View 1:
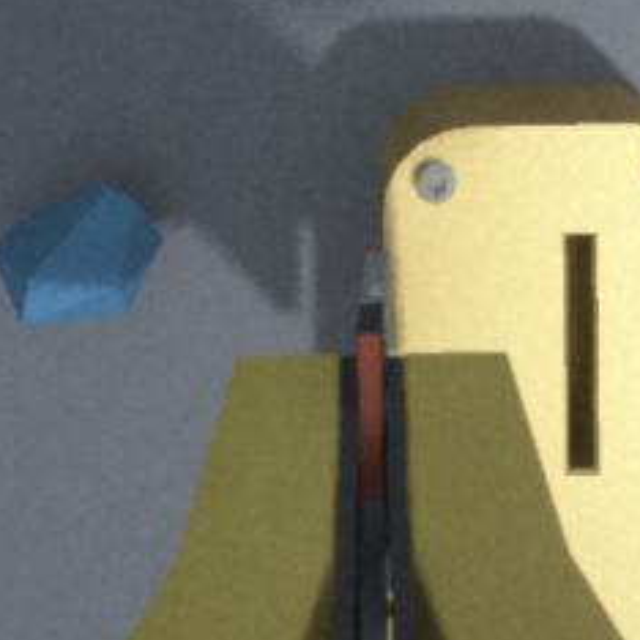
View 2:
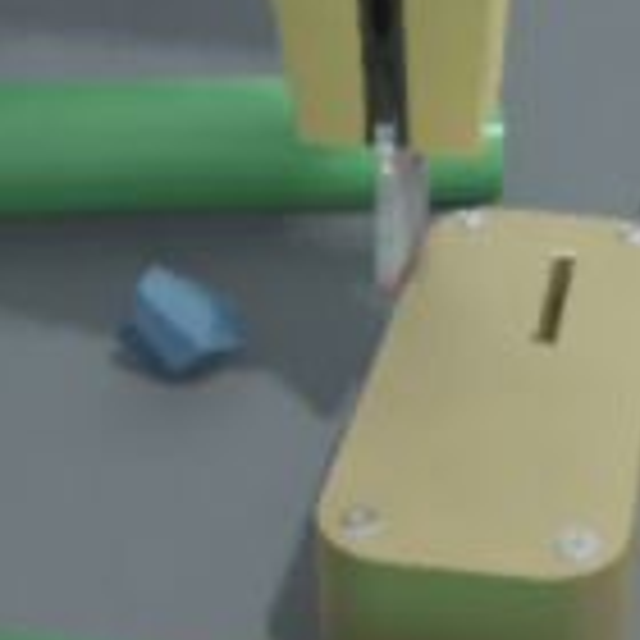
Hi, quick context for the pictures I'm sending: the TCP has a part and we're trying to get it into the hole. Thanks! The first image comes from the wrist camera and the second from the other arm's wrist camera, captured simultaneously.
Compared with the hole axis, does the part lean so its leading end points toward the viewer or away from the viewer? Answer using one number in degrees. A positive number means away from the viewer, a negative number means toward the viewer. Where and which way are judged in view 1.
6

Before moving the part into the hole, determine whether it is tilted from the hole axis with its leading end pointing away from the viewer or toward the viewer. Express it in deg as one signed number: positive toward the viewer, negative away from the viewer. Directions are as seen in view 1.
-6

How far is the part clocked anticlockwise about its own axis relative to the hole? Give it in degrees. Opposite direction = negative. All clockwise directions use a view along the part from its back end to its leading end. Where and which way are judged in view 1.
0
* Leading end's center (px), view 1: (379, 371)
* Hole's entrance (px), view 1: (581, 354)
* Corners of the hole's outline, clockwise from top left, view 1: (567, 237), (592, 236), (595, 470), (570, 471)
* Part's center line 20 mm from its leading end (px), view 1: (375, 436)
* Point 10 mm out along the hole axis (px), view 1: (595, 392)
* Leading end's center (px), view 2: (404, 252)
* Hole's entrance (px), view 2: (554, 295)
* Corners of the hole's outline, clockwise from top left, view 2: (556, 251), (574, 253), (553, 342), (533, 340)
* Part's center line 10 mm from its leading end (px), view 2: (403, 183)
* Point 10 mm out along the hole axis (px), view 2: (558, 230)
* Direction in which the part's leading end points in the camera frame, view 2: [-0.04, 0.91, 0.42]
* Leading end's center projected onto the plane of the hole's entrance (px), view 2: (404, 279)
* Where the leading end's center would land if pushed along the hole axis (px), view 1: (379, 356)
